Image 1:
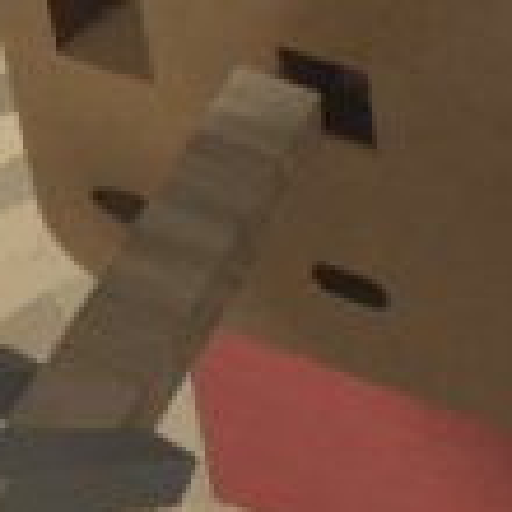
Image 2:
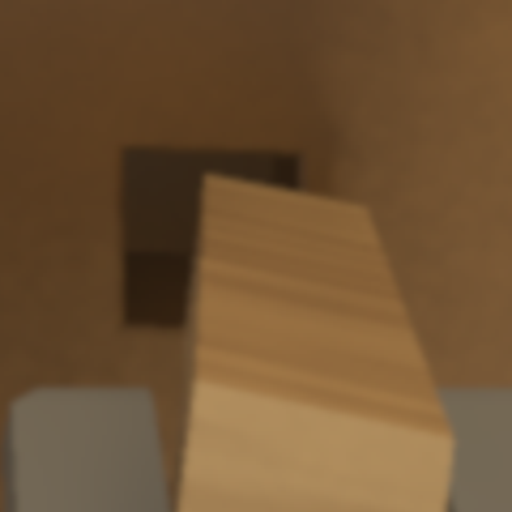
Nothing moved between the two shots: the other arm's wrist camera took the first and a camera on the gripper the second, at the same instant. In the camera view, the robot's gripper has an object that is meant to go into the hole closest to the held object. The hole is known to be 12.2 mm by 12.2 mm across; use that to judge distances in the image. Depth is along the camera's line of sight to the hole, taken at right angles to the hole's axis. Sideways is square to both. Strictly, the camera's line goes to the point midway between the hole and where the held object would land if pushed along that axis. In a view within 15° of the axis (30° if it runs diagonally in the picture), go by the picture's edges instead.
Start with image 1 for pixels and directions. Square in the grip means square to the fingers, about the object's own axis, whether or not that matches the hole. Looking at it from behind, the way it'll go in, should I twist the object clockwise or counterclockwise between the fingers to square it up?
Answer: counterclockwise

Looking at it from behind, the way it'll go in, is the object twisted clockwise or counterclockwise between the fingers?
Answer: clockwise

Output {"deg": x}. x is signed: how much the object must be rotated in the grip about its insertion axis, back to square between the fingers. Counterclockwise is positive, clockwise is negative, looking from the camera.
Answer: {"deg": 9}

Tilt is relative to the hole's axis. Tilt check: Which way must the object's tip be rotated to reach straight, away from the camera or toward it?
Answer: The tip must be rotated 2° away from the camera.

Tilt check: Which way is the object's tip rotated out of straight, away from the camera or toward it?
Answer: The tip is rotated 2° toward the camera.

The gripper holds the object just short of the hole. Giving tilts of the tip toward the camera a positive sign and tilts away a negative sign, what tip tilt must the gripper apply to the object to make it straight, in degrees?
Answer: -2°

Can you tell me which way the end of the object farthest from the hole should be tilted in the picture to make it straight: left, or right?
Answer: Left

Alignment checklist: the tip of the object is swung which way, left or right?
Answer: left

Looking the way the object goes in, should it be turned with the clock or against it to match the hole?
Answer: Against it

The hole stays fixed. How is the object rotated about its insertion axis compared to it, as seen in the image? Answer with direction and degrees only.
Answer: clockwise 8 degrees

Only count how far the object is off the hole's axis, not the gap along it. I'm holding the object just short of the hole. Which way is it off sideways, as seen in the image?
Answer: Left.

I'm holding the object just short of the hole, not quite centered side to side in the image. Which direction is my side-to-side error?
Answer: Leftward.
